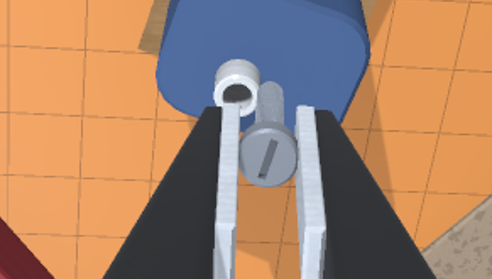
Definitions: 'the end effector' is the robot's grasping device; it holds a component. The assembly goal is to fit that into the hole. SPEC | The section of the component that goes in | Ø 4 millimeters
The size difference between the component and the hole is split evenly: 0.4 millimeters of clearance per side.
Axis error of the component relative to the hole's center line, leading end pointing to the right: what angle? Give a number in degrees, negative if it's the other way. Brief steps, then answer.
Leading end at (270, 93)
30 mm back along its center line: (268, 153)
If it were straight, that would be at (271, 198)
The difference has a component of 4.7 px to the left
At about 8.02 px/mm, that's 4.7 / 8.02 = 0.6 mm
Its rear end leans asin(0.6 / 30) = 1° that way, so its leading end points to the right
Final answer: 1

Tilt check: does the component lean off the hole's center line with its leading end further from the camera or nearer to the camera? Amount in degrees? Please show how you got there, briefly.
Leading end at (270, 93)
30 mm back along its center line: (268, 153)
If it were straight, that would be at (271, 198)
The difference has a component of 42.8 px nearer to the camera
At about 6.91 px/mm, that's 42.8 / 6.91 = 6.2 mm
Its rear end leans asin(6.2 / 30) = 12° that way, so its leading end points further from the camera
Final answer: Further, 12°

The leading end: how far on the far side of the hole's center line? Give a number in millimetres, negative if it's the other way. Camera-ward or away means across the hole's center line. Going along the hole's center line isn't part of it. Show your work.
Leading end at (270, 93), hole at (237, 97)
Gap along the axis ≈ 8.3 mm
Pushed straight in, it lands at (269, 70)
Its miss has a component of 27.5 px nearer to the camera
Scale that way ≈ 5.75 px/mm
Offset = 27.5 / 5.75 = 4.8 mm
Final answer: -4.8
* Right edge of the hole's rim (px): (252, 97)
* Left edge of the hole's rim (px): (222, 97)
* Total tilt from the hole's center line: 12°
